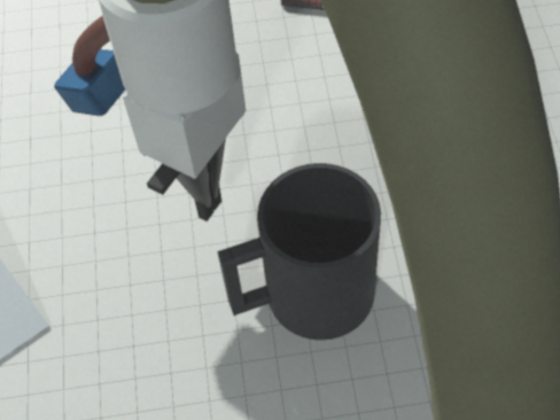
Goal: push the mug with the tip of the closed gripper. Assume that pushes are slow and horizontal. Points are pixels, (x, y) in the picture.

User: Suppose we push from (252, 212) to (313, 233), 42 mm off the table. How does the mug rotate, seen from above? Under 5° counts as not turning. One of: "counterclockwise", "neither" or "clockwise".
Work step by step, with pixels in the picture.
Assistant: In the picture, it goes mostly right.
The center of mass is at (311, 262).
The push's line passes above the center of mass.
Pushing right, above the center of mass, turns it clockwise.
Answer: clockwise
